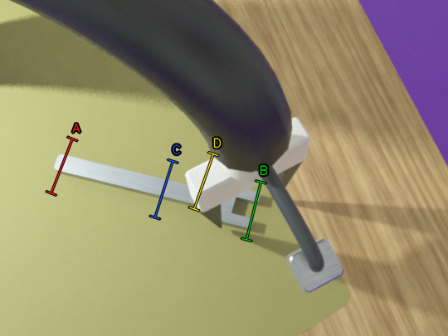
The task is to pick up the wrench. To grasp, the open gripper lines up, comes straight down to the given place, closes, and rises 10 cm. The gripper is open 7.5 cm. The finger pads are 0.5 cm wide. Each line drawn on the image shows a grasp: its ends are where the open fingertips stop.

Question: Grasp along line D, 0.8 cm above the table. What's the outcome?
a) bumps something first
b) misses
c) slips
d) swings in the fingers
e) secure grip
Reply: d
